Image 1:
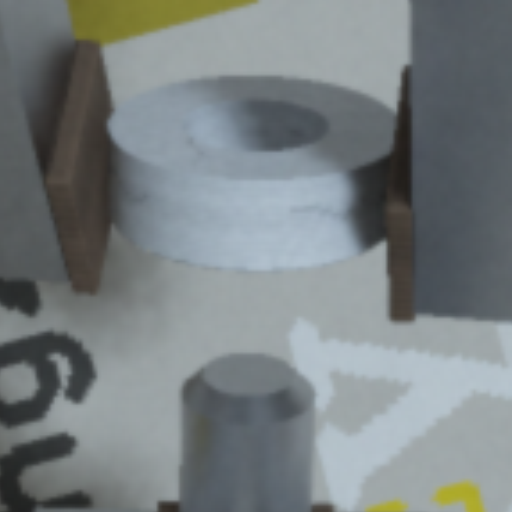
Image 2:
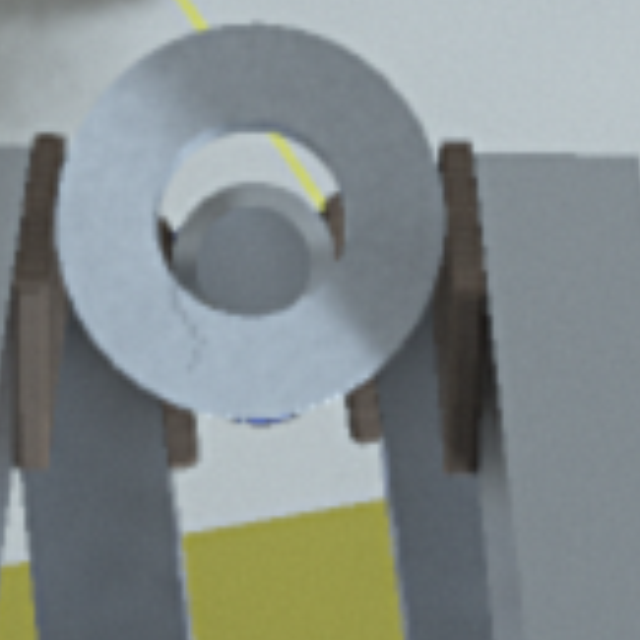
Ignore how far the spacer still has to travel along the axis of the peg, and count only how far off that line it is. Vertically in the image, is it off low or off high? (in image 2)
High
